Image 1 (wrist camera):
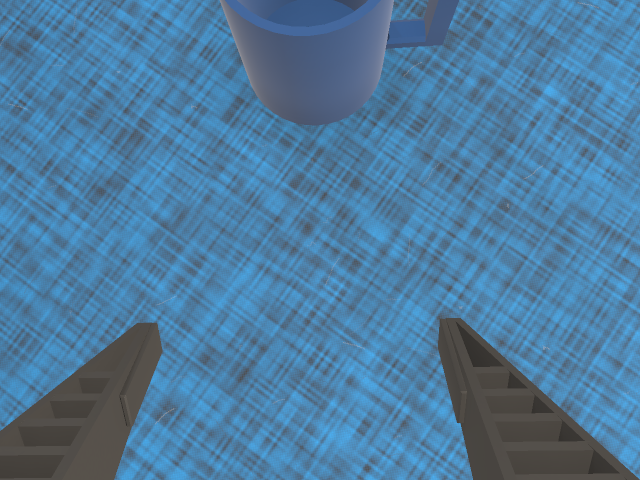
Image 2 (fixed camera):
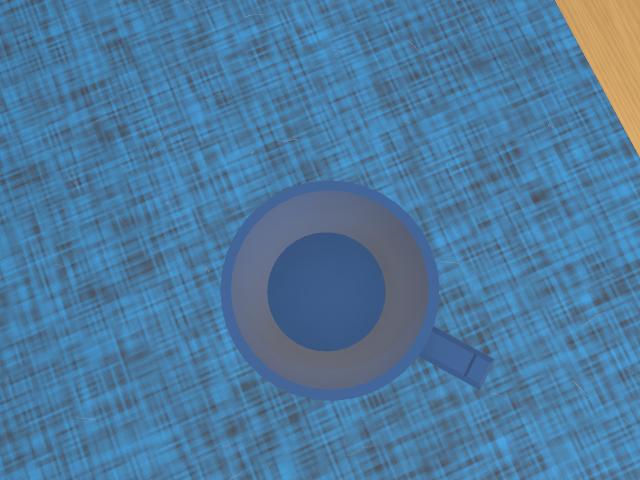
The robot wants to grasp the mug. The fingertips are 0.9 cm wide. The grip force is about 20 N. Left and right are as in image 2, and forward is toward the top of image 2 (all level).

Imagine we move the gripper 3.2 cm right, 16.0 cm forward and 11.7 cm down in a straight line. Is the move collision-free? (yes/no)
no
